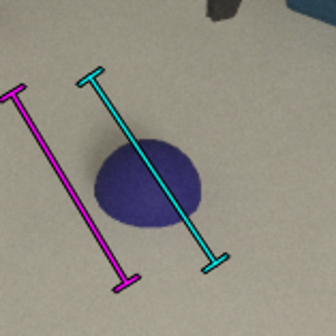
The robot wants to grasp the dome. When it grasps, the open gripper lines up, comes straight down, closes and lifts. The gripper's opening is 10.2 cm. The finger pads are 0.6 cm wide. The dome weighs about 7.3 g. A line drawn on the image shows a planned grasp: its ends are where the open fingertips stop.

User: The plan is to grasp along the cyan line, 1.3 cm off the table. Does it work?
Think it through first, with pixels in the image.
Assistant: Open fingertips: (90, 77) and (215, 263)
Way in: clear.
The fingers overlap it by 0.5 cm from their tips.
They meet a corner or a slope.
That's too steep for friction to hold.
Answer: No.
